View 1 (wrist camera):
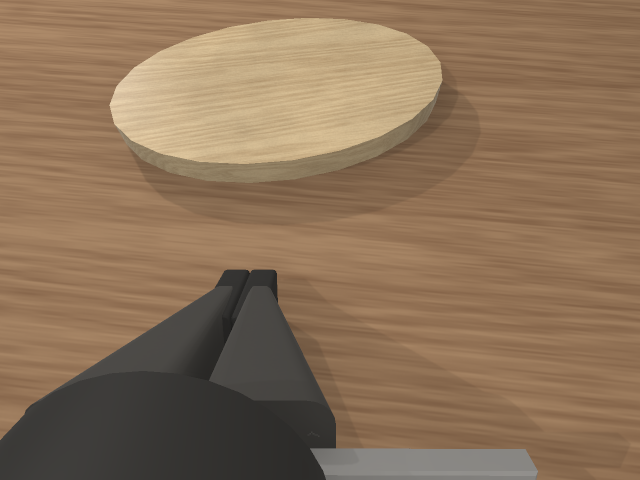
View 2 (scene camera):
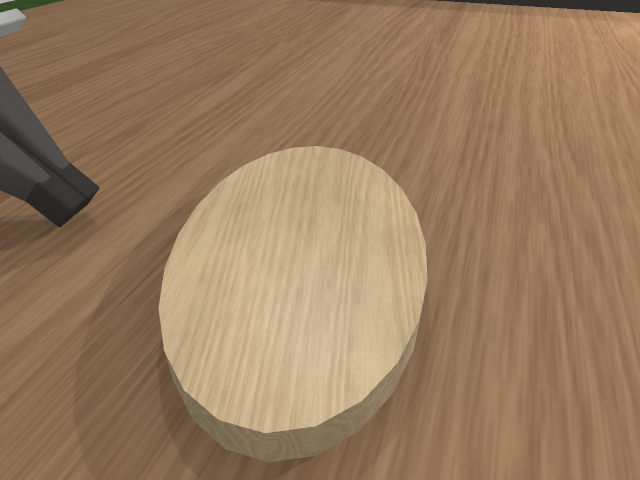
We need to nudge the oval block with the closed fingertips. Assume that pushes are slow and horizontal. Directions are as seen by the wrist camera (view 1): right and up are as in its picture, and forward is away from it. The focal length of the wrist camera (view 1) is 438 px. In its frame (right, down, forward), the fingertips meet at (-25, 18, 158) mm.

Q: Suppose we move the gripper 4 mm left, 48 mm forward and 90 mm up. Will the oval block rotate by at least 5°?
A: Yes.
